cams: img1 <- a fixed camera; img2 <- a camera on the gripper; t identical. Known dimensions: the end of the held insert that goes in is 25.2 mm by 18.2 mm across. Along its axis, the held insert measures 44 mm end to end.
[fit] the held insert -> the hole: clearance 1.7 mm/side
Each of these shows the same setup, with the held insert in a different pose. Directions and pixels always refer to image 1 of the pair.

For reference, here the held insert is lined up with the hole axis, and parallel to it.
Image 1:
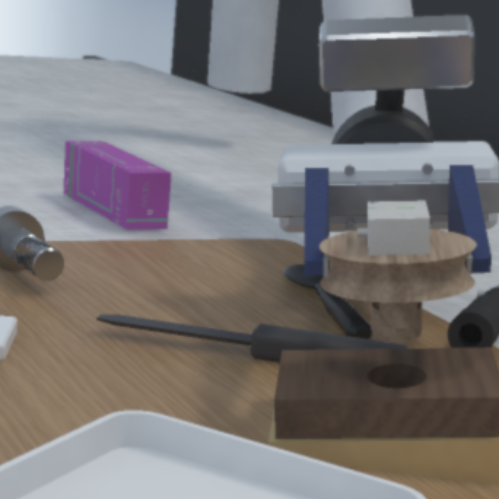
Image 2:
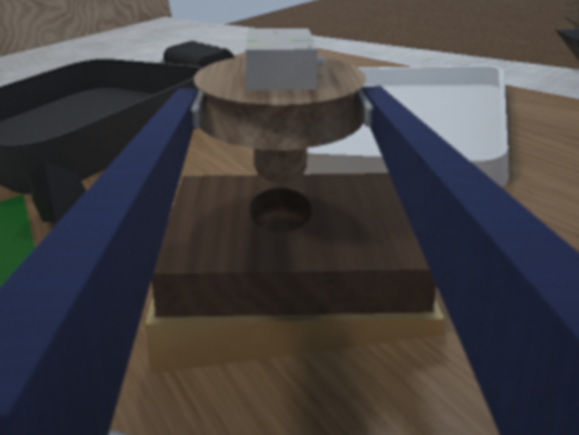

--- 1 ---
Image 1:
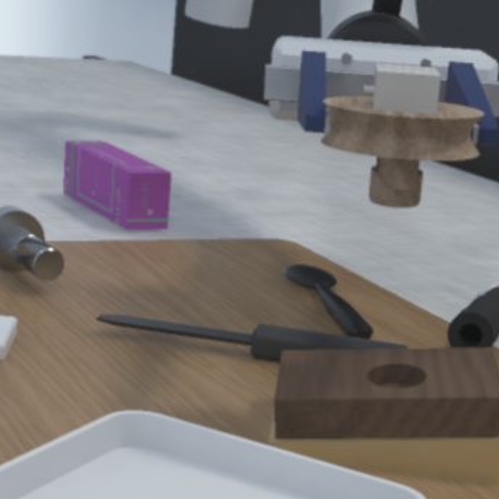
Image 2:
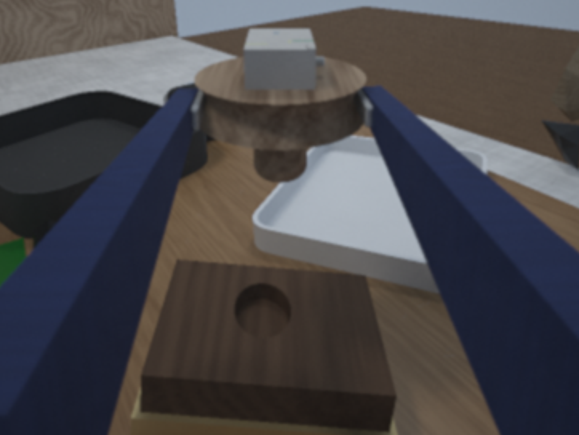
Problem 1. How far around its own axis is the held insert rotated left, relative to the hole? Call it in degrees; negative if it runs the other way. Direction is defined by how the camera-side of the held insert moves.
0
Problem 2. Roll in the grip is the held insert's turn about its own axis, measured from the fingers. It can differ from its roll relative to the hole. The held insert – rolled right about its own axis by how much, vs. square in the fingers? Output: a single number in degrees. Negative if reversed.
-2
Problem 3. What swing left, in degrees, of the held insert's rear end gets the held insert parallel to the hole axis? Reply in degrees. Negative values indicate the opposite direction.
5
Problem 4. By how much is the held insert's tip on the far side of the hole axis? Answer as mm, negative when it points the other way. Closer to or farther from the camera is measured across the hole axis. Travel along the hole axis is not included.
5.2
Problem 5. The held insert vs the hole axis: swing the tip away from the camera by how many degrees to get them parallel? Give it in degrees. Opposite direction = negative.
1
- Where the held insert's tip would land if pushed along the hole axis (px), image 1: (393, 371)
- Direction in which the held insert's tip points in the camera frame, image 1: [-0.07, 0.92, 0.40]

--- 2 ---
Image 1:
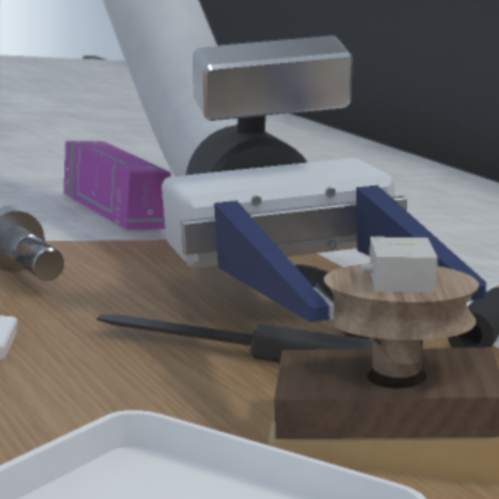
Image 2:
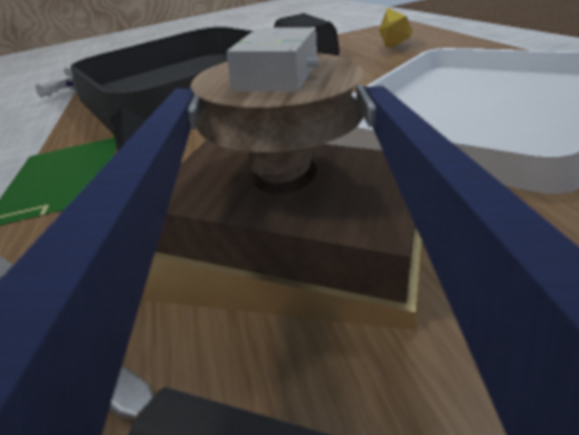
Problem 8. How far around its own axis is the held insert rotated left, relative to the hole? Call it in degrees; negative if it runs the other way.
-3
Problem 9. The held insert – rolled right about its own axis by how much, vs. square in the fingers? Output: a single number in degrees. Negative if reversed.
-16
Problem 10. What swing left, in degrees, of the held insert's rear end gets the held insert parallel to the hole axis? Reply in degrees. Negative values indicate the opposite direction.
3
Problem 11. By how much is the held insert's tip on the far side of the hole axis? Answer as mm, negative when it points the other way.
0.8
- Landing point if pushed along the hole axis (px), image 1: (396, 375)
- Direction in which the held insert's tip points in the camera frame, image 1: [-0.02, 0.91, 0.40]

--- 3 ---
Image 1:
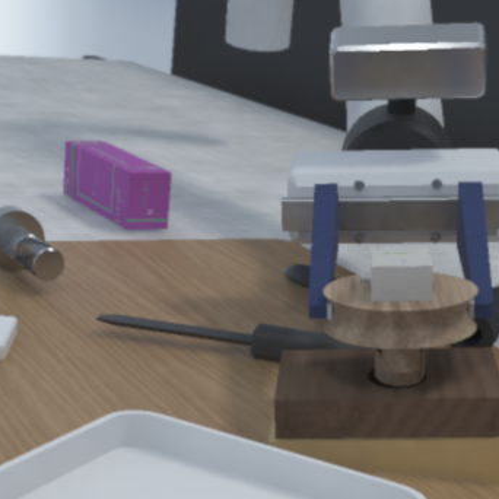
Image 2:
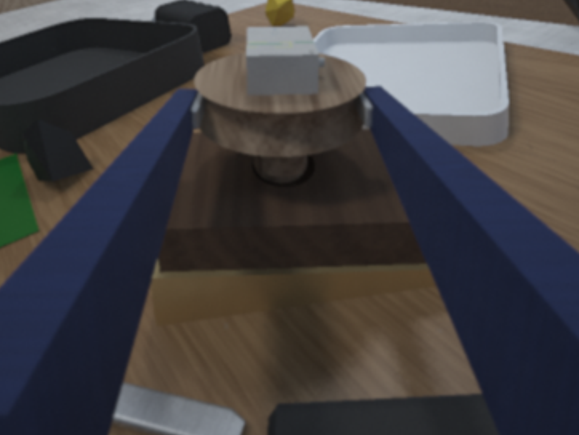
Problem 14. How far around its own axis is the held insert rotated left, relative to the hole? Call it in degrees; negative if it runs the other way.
0
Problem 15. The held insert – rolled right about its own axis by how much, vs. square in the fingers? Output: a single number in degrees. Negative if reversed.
1
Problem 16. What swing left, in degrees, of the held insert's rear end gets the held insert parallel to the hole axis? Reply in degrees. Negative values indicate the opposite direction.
0
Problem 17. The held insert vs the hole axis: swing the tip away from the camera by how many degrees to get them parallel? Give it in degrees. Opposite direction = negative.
0
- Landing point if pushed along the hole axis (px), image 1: (399, 375)
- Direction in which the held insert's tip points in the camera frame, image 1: [0.03, 0.91, 0.40]

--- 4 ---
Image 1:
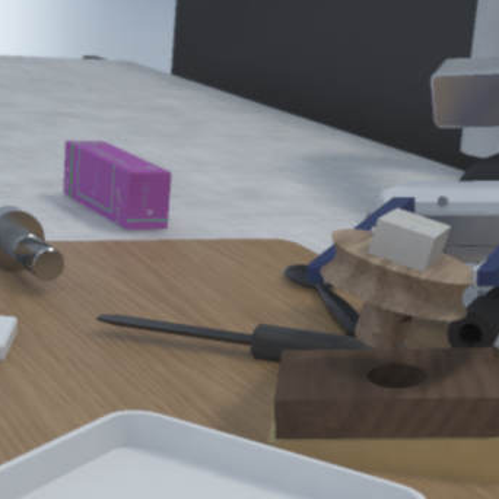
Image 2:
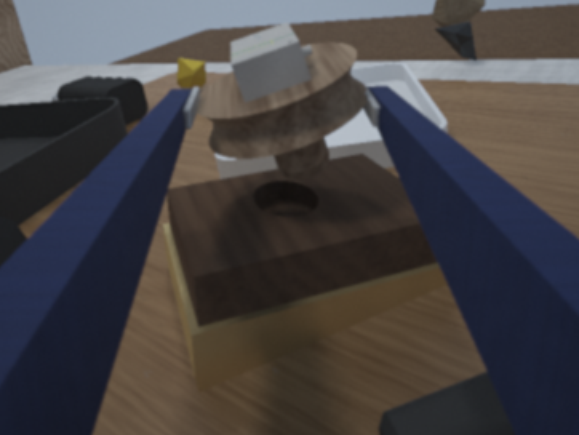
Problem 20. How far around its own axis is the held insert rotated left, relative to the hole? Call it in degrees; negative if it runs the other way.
15
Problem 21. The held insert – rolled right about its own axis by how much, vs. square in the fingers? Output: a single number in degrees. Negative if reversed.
4
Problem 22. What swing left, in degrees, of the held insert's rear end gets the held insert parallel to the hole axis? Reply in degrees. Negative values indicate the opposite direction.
17
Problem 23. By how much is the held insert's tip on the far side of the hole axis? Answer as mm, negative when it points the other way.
2.6
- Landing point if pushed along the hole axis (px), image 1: (378, 373)
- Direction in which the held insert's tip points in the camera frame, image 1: [-0.26, 0.88, 0.40]

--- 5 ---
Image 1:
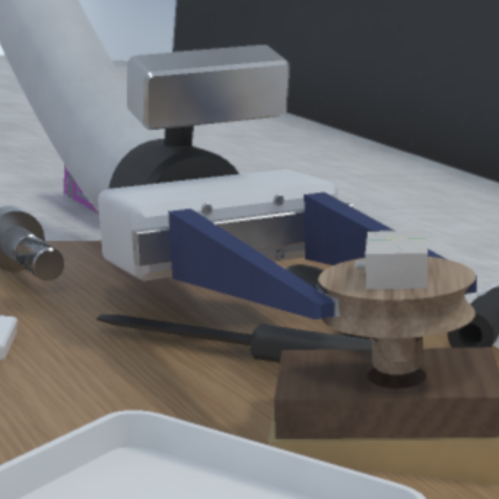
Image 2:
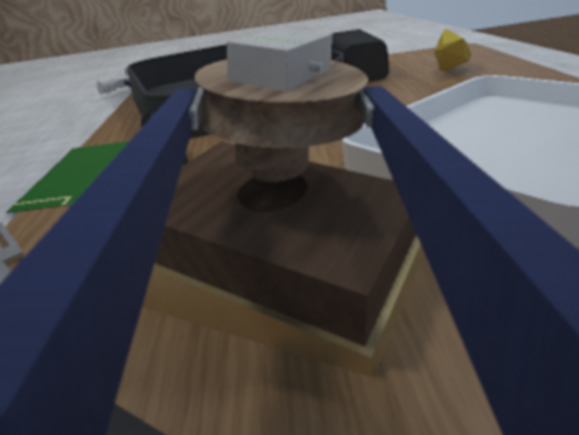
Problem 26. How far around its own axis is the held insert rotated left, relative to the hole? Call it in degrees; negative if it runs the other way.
2
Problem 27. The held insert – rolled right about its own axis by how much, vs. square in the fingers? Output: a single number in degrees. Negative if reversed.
-32
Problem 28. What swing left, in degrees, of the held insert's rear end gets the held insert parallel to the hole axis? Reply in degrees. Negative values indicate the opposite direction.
-1
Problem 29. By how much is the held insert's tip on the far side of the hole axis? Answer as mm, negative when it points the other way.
-4.8
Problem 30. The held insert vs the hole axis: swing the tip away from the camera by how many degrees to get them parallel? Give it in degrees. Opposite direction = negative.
-2
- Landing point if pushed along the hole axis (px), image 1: (397, 380)
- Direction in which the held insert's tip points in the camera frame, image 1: [0.04, 0.90, 0.43]
